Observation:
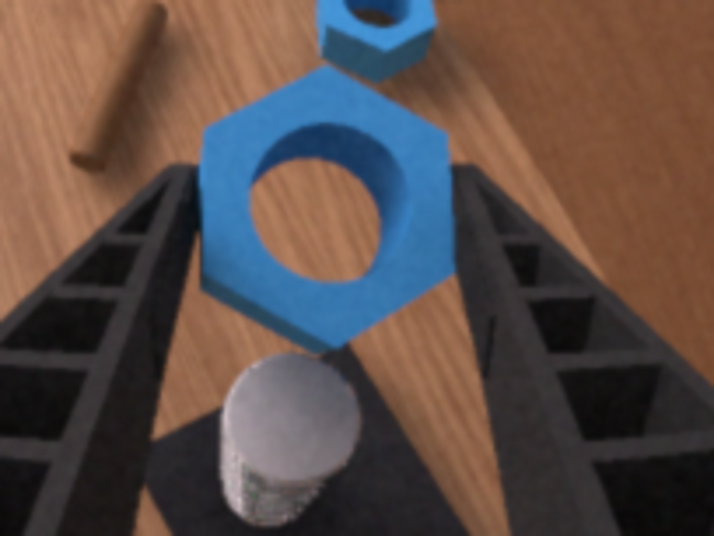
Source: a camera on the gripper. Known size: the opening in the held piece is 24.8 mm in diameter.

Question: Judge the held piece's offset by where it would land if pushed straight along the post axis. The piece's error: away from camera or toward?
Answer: Away from the camera.
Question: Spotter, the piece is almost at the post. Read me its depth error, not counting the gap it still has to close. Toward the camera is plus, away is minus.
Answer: -31.4 mm
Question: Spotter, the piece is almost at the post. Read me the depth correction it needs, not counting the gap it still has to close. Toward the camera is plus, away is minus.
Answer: +31.4 mm
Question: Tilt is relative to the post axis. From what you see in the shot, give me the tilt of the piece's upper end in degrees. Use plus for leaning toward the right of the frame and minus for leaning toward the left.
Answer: 7°
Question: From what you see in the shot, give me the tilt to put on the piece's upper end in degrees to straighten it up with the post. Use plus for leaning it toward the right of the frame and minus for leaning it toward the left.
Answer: -7°
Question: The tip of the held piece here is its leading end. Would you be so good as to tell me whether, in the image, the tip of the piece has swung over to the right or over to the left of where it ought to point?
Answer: It has swung 7° over to the left.
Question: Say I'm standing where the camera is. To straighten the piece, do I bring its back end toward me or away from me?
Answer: Away
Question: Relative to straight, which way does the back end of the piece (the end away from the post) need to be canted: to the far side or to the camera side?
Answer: Far side
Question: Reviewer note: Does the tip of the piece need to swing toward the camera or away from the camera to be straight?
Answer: The tip needs to swing 11° toward the camera.
